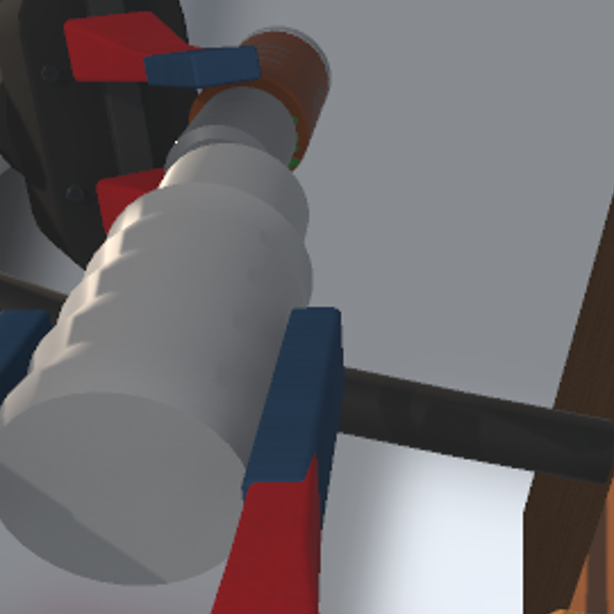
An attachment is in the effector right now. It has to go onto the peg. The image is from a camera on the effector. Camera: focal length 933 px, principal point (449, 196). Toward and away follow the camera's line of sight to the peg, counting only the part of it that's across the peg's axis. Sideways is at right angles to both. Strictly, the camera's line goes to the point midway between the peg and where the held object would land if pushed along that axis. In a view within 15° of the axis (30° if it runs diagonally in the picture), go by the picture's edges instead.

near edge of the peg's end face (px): (239, 144)
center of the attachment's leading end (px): (234, 210)
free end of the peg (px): (219, 182)
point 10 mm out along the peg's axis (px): (207, 202)
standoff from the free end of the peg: 11 mm
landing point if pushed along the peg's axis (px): (245, 187)

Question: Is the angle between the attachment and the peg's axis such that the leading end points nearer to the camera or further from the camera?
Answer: nearer

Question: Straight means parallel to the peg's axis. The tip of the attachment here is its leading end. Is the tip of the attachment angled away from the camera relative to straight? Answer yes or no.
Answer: no
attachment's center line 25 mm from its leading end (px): (203, 287)
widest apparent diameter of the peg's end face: 95 px
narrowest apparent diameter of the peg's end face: 84 px

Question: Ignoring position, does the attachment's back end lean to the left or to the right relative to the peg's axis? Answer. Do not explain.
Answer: right

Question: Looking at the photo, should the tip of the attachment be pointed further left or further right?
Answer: It should be pointed further right.
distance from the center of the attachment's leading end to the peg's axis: 5 mm
